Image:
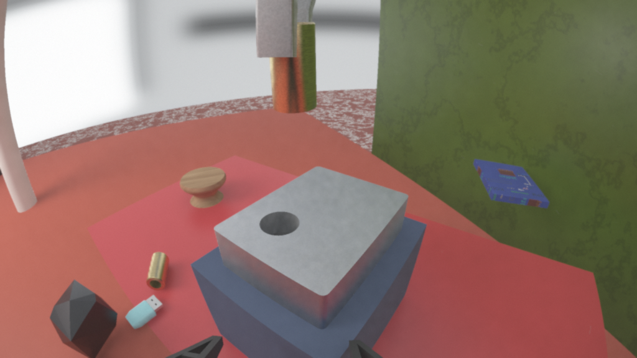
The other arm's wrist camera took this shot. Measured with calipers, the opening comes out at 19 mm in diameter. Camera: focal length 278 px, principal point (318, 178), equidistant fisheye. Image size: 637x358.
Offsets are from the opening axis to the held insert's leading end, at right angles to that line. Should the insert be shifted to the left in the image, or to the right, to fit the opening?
It should be shifted to the left.

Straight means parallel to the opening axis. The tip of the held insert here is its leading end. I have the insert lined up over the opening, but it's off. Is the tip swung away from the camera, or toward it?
Away from the camera.

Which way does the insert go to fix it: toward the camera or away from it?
Away from the camera, 1.9 mm.

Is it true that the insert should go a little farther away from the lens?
Yes
